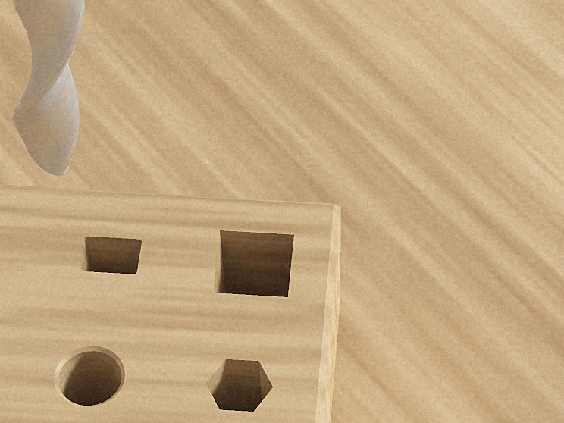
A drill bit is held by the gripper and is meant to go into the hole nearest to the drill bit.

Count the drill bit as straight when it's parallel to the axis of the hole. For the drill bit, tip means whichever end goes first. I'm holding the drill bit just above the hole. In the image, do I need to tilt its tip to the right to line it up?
Yes
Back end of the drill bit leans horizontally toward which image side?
Right
